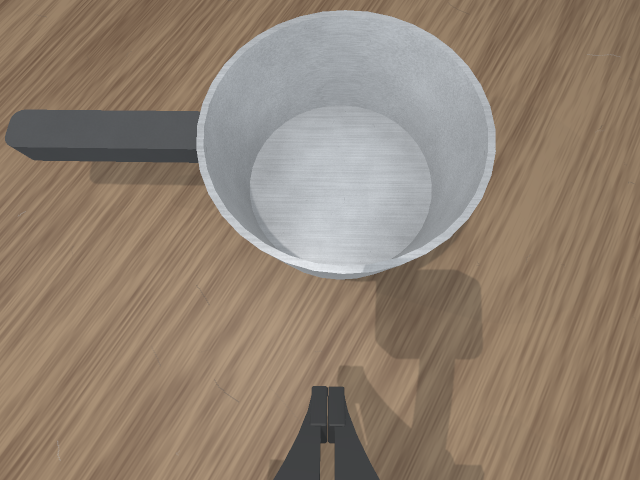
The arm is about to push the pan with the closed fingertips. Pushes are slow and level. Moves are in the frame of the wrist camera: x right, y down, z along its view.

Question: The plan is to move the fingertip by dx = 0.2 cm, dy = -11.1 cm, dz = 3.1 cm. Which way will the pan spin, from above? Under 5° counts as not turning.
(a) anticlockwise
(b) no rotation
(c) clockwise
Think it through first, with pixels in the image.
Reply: The push goes from (328, 394) to (330, 142).
In the image, it goes mostly up.
The center of mass is at (332, 167). Projected to the push's height, it's at (333, 132).
The push's line passes through the center of mass.
Pushing up, through the center of mass, slides it with almost no turn.
Answer: b
